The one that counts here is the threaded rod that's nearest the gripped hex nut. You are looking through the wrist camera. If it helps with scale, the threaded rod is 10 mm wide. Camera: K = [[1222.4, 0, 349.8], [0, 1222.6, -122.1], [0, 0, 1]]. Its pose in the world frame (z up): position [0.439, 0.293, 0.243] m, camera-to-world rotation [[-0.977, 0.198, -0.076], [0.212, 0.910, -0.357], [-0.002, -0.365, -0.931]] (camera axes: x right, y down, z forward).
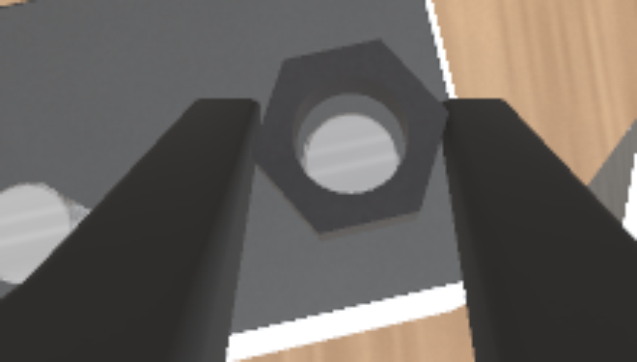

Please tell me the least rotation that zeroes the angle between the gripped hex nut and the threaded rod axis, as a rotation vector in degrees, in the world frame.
[0, 0, 0]

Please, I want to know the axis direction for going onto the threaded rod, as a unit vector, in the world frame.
[0.00, 0.00, -1.00]

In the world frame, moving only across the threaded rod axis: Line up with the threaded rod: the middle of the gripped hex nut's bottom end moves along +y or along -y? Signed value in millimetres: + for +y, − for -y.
0.0
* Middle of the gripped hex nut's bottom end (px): [350, 147]
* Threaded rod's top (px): [350, 159]
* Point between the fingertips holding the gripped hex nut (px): [350, 117]
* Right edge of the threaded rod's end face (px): [396, 159]
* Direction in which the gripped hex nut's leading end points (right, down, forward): [0.00, 0.36, 0.93]
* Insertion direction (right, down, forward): [0.00, 0.37, 0.93]

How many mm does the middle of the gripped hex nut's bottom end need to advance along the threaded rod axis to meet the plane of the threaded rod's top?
Unclear when looking along the axis: roughly 0 to 14 mm. A look from the side would help.
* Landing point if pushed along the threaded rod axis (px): [350, 159]
